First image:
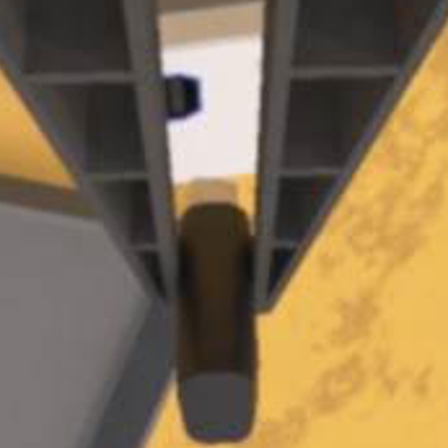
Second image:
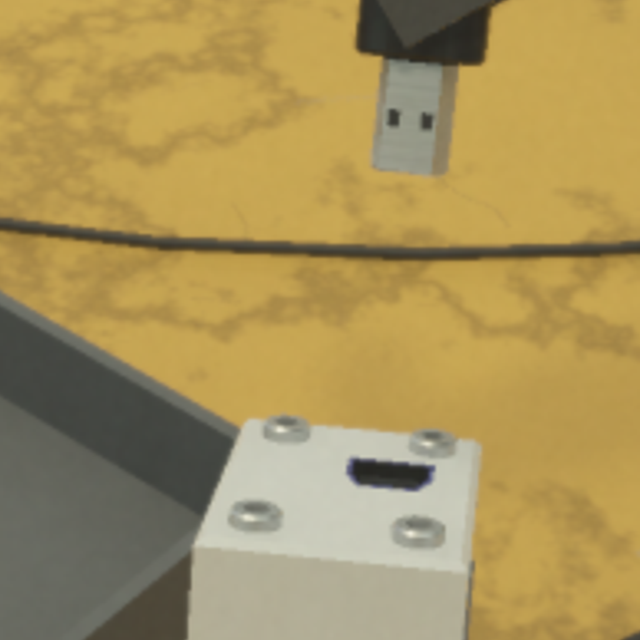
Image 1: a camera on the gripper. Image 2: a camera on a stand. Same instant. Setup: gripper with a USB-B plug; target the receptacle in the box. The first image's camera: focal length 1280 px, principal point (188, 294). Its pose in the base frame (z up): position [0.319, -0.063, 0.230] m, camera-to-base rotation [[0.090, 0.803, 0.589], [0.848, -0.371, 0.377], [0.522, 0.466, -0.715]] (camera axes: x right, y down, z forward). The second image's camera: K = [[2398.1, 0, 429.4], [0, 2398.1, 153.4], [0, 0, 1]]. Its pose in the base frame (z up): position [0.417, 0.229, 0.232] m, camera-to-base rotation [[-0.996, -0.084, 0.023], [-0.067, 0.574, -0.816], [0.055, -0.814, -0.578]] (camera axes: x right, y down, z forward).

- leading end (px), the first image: (214, 199)
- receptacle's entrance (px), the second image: (389, 474)

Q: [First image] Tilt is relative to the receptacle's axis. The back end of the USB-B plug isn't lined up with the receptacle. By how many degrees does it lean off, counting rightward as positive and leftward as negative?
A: -8.4°

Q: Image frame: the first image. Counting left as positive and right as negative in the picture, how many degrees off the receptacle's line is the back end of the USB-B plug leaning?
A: 8.4°
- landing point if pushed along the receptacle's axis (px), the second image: (382, 477)
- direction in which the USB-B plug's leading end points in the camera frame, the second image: [-0.11, 0.99, 0.06]
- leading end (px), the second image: (407, 171)
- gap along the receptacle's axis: 34.4 mm
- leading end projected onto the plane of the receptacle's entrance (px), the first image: (183, 100)
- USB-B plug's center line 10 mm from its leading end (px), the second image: (417, 78)
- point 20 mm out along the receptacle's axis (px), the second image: (404, 300)

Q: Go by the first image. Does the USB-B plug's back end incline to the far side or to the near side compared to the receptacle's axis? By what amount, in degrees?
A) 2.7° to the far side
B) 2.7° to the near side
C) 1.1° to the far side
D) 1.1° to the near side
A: B
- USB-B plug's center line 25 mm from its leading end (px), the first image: (216, 289)
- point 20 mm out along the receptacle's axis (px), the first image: (194, 151)
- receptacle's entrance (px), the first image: (177, 97)

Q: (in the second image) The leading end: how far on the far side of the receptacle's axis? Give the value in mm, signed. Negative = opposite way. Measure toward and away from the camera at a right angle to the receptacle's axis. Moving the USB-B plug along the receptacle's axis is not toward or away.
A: -0.9

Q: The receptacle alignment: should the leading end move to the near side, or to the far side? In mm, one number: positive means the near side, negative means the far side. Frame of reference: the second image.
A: -0.9
